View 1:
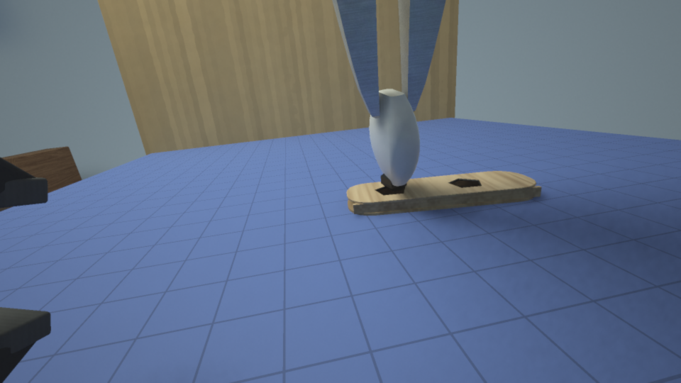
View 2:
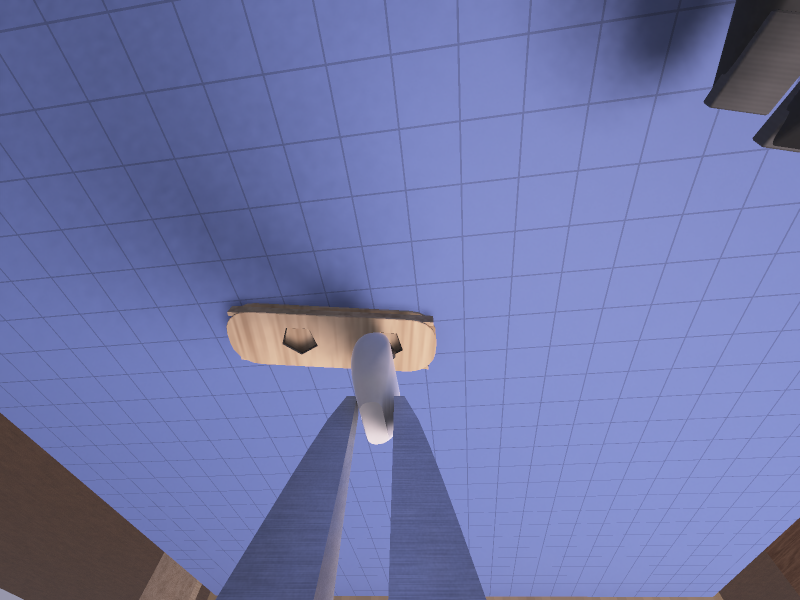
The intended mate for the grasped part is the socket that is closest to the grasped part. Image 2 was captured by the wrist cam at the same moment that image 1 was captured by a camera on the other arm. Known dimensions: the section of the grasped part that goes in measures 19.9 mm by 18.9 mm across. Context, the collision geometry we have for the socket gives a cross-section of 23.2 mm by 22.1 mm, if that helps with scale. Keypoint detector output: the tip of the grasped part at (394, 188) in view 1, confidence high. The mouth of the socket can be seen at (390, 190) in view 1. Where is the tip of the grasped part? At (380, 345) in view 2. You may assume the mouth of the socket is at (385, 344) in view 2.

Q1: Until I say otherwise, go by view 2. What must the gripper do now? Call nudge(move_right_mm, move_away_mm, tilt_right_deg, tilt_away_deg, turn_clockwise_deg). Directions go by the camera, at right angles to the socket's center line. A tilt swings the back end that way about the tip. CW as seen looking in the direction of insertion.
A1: nudge(3.2, -0.3, -2, 11, 11)
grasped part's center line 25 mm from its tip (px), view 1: (393, 159)
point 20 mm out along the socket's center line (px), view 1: (389, 165)
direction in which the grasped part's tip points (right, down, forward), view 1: [0.14, 0.86, 0.49]
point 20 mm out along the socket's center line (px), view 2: (382, 365)
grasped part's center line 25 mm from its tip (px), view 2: (378, 366)
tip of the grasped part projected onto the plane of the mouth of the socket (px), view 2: (380, 344)
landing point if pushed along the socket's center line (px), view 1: (394, 189)

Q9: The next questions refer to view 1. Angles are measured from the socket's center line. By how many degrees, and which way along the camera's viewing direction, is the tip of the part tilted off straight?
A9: 11° away from the camera

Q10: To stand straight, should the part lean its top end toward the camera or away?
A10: away
